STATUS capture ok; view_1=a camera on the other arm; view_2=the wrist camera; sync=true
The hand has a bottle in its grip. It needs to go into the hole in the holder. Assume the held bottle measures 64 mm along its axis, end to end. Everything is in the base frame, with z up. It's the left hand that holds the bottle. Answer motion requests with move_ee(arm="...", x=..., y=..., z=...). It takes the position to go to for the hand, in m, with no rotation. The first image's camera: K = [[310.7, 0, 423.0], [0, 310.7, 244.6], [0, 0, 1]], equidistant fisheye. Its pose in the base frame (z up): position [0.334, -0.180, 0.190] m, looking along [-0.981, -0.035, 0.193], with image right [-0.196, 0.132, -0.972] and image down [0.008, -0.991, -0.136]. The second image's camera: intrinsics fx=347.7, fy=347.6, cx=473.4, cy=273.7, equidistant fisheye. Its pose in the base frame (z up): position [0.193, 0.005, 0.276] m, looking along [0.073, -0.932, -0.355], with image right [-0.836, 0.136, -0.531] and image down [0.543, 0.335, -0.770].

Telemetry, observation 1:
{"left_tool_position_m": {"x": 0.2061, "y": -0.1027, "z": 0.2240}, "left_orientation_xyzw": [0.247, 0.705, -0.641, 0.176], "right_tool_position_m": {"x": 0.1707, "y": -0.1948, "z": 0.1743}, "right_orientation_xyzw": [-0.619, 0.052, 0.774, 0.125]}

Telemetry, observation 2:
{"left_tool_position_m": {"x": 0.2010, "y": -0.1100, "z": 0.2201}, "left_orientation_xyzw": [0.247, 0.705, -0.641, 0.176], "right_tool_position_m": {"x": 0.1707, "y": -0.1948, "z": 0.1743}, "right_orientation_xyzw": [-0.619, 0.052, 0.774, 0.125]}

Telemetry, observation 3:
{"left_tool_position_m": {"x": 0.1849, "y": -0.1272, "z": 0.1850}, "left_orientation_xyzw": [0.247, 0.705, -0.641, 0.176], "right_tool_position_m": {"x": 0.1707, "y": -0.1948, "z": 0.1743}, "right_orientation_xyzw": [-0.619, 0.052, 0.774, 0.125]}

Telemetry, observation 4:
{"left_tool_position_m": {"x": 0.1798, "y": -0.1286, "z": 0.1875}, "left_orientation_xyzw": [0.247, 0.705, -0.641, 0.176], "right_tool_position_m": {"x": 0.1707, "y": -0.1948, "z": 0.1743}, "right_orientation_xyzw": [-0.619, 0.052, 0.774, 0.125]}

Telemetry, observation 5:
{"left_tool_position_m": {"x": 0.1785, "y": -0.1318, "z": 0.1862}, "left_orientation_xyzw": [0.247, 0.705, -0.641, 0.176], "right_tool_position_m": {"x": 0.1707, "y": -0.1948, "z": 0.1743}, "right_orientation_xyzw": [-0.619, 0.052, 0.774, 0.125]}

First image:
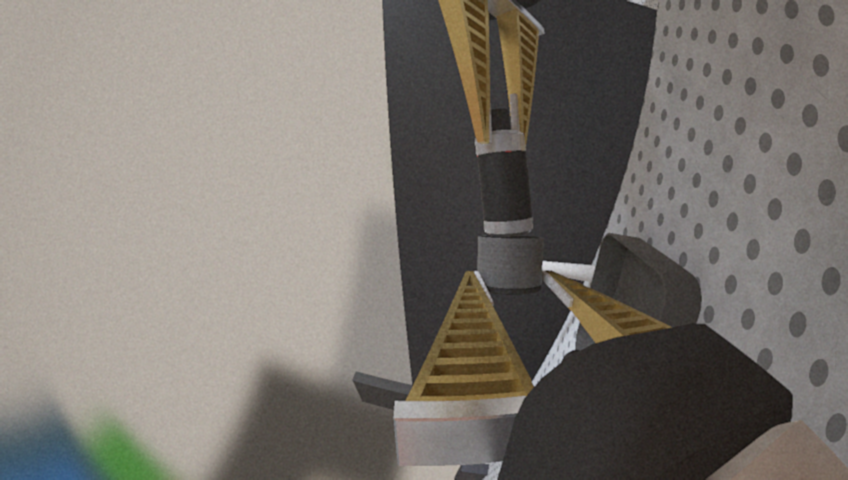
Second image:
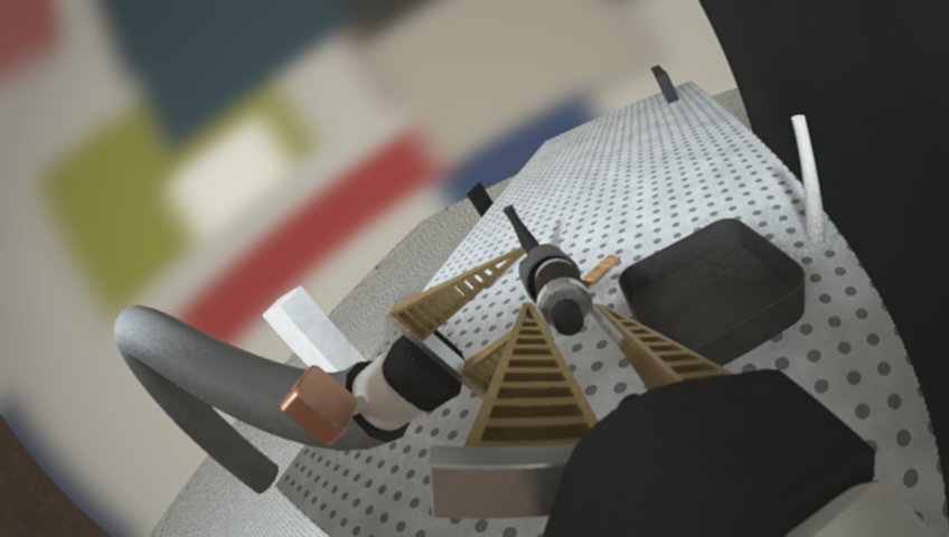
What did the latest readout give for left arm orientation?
[0.247, 0.705, -0.641, 0.176]
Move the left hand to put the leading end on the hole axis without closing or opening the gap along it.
move_ee(arm="left", x=0.1807, y=-0.1319, z=0.1854)
